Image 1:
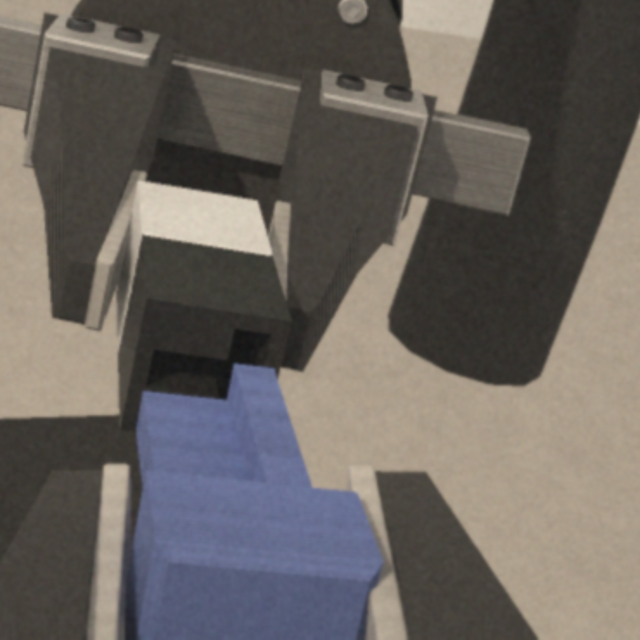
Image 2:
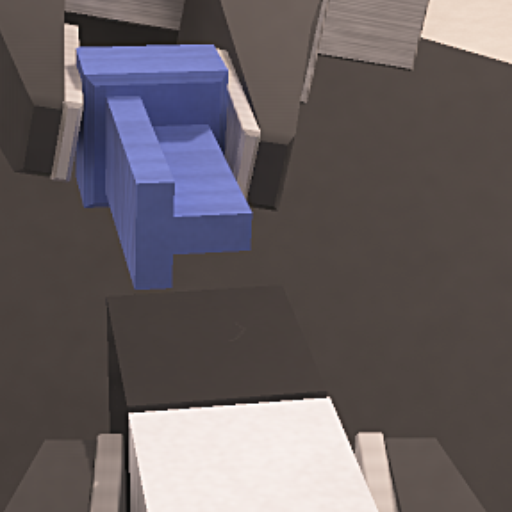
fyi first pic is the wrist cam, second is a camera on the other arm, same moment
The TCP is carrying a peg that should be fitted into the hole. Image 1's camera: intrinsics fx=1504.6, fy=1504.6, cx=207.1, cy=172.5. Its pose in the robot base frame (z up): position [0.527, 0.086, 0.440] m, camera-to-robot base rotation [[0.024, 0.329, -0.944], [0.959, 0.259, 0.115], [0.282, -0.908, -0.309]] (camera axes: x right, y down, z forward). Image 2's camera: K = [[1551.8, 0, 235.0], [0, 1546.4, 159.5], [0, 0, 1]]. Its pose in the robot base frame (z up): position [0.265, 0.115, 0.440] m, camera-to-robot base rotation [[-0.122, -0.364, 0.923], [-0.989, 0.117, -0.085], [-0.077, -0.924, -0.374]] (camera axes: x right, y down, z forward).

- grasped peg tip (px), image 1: x=201, y=418
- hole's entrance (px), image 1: x=204, y=376
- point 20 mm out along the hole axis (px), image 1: x=219, y=474
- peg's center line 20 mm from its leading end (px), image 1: x=226, y=536
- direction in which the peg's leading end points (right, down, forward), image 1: [-0.10, -0.32, 0.94]
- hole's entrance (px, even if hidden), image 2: x=195, y=367
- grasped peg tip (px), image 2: x=193, y=234
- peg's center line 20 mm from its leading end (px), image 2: x=162, y=157
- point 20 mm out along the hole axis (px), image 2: x=167, y=268
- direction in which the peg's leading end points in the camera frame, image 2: [0.20, 0.38, -0.90]
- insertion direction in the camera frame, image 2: [0.16, 0.38, -0.91]
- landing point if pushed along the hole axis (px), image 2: x=222, y=321
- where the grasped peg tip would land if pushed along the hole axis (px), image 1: x=190, y=334
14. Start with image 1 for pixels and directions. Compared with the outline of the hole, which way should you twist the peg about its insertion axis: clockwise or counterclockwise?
Twist it clockwise.
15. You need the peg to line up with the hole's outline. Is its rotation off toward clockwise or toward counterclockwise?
It's off toward counterclockwise.
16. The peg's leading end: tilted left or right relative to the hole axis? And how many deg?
left, 2 deg
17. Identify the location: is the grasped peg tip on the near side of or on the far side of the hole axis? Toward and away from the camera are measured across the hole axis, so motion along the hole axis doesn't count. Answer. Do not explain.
near side
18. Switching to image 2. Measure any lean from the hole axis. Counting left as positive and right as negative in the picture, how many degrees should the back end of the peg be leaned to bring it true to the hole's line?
-2°
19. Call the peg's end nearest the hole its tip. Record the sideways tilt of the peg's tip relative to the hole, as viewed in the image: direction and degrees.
Right, 2°
